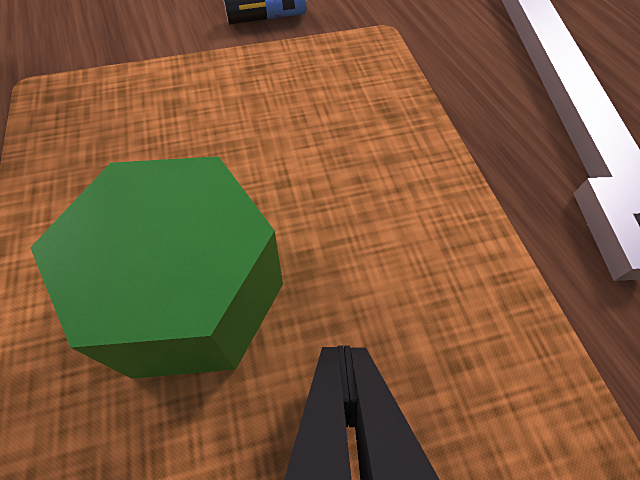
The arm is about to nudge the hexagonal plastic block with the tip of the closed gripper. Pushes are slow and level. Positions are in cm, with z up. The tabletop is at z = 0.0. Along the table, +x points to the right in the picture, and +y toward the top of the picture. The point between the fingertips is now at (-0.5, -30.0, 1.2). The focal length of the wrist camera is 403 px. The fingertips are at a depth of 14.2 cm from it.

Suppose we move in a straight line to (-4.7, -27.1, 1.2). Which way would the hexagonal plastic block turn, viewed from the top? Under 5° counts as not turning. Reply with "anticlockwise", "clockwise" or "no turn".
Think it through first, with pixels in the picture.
The push goes from (343, 356) to (233, 278).
In the picture, it goes mostly left.
The center of mass is at (174, 268). Projected to the push's height, it's at (182, 279).
The push's line passes above the center of mass.
Pushing left, above the center of mass, turns it counterclockwise.
Answer: anticlockwise
